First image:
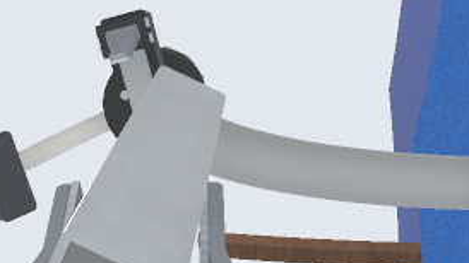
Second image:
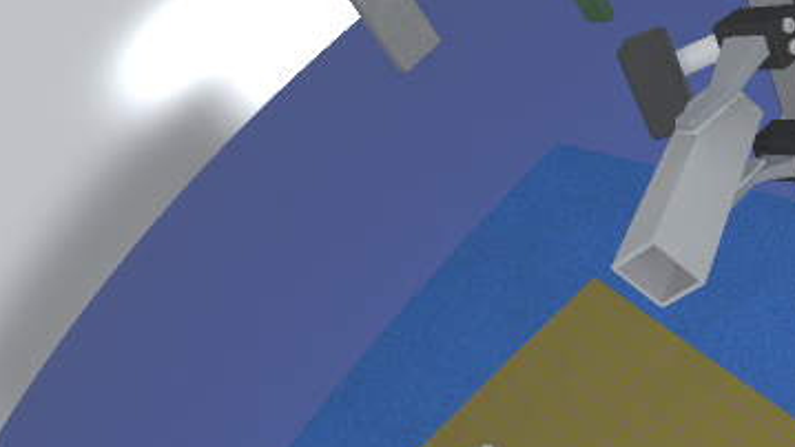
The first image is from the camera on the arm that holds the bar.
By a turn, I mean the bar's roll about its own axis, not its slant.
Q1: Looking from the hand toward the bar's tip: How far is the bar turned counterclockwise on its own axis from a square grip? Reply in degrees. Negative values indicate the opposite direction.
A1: -27
